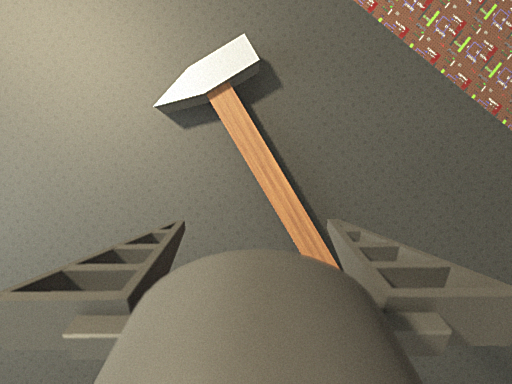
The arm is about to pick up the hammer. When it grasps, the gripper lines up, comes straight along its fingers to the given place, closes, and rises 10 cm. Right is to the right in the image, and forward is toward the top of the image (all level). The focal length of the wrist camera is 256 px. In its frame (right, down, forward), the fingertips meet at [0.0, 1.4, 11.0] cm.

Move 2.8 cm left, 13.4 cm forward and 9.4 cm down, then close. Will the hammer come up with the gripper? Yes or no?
No

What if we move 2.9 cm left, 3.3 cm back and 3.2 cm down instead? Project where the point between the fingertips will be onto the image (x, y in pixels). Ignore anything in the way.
[204, 273]

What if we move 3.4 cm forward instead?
[256, 144]

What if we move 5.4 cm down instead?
[256, 210]

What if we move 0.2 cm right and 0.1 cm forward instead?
[261, 221]

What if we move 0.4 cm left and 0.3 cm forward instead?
[247, 217]

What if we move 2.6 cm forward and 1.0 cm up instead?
[256, 161]

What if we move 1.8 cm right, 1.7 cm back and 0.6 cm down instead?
[295, 258]
